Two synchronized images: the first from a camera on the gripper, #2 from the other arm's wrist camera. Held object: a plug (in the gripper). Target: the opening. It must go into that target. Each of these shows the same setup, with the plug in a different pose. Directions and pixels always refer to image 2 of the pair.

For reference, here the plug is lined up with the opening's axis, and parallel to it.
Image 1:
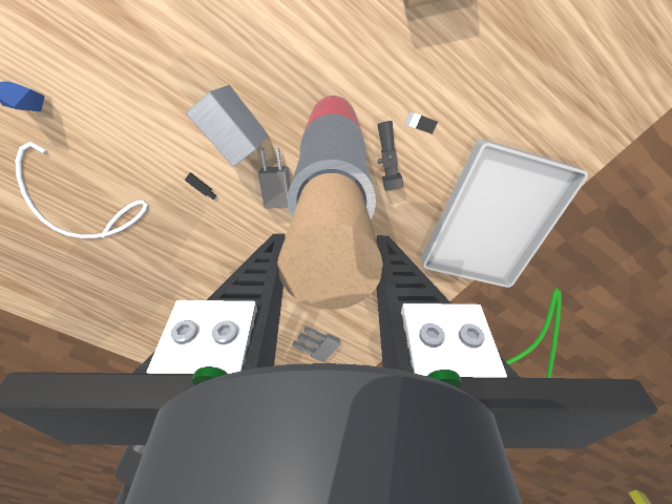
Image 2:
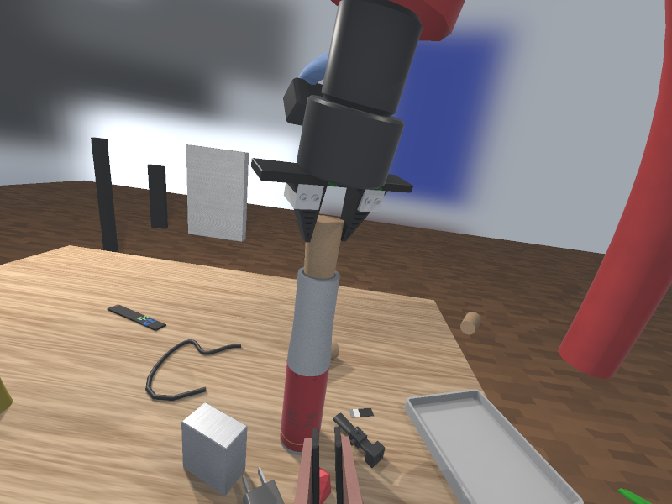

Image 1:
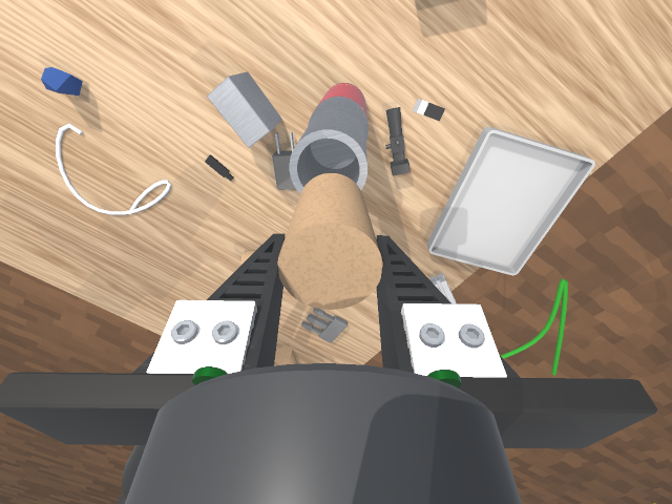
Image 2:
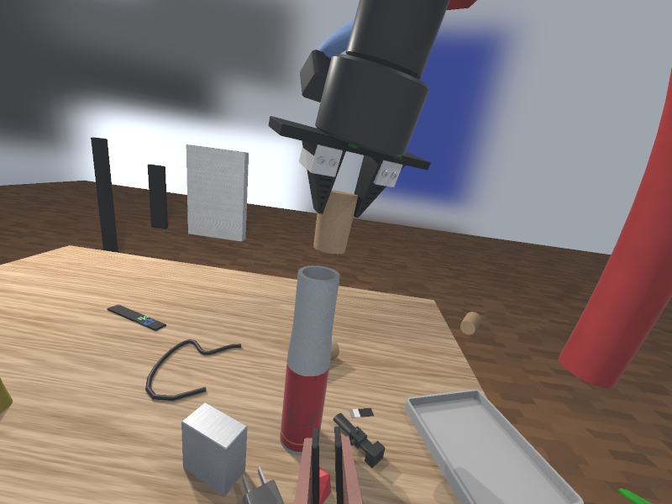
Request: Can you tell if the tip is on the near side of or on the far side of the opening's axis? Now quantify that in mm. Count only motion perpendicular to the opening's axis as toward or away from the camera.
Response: 3.3 mm to the near side

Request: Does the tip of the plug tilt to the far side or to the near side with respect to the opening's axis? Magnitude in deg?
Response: 2° to the near side
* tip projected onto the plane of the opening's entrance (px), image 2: [325, 275]
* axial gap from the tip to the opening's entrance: 21.8 mm

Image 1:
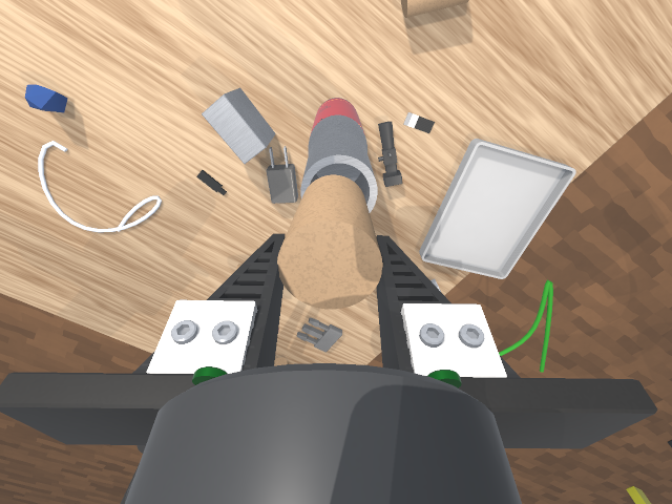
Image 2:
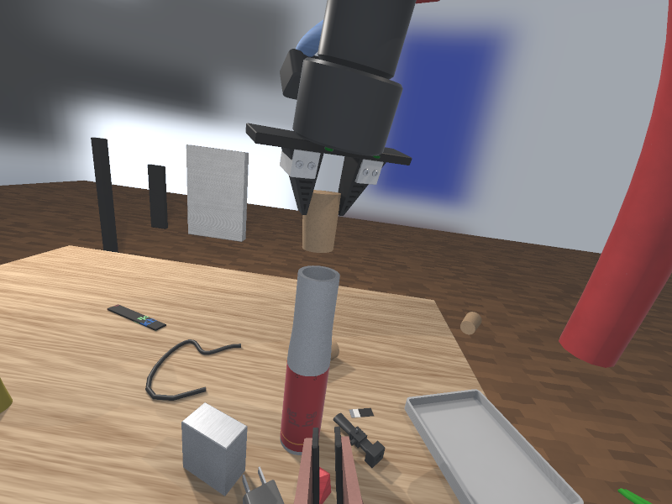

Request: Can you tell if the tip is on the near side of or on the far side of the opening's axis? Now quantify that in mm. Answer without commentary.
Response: 1.3 mm to the far side

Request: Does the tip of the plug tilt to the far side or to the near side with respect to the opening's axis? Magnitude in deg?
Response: 1° to the near side
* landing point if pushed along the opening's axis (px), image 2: [315, 272]
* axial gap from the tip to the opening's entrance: 19.8 mm

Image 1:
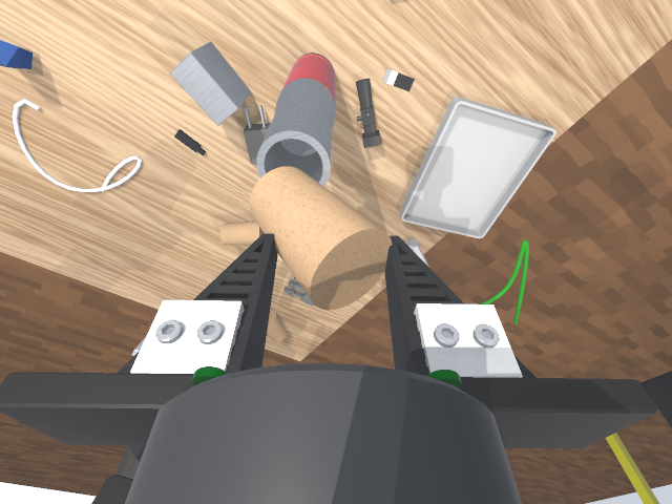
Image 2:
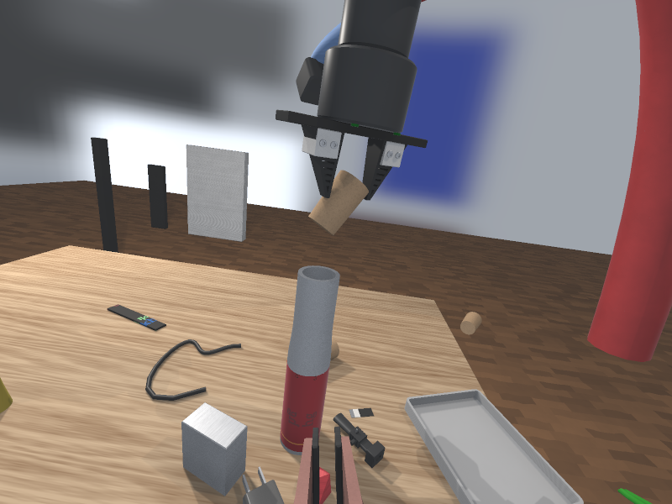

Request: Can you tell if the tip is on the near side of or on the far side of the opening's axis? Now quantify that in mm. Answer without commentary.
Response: 5.1 mm to the far side

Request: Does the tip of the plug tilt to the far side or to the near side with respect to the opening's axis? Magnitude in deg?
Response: 16° to the near side
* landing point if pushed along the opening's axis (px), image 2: [315, 270]
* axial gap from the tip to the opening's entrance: 36.5 mm

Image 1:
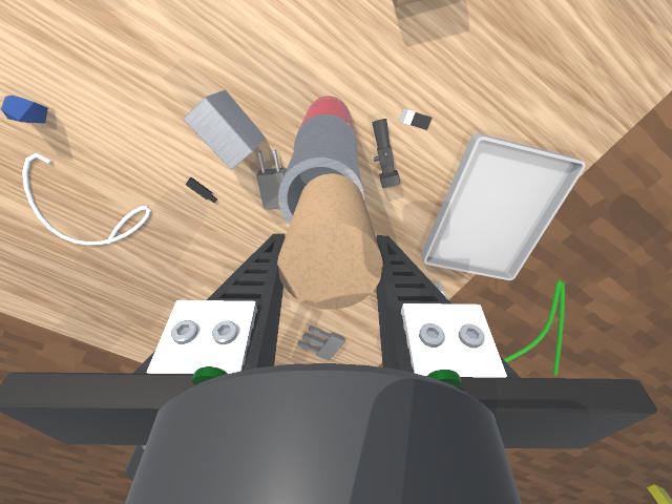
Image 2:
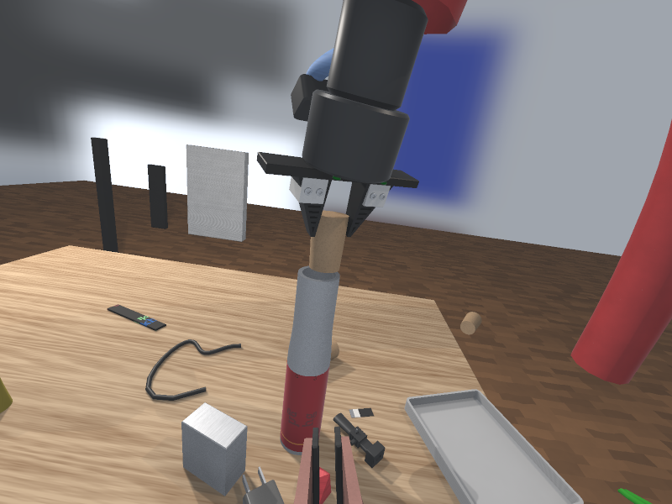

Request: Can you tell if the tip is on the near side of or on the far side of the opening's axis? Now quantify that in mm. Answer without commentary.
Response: 1.9 mm to the far side

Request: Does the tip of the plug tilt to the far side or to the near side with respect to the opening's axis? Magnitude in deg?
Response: 1° to the near side
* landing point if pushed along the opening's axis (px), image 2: [323, 272]
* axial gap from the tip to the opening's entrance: 4.6 mm
